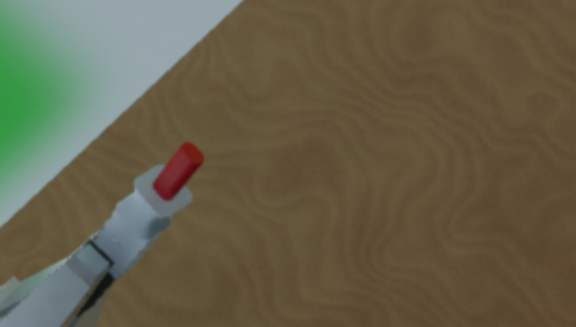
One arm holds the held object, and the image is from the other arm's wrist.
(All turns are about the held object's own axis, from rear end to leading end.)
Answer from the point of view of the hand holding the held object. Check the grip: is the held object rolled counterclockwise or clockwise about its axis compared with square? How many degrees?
Counterclockwise, 9°

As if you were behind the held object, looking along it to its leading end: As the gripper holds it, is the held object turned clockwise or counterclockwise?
Counterclockwise

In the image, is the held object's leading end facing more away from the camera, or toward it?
Toward

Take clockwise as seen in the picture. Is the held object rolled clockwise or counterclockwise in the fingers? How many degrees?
Clockwise, 9°
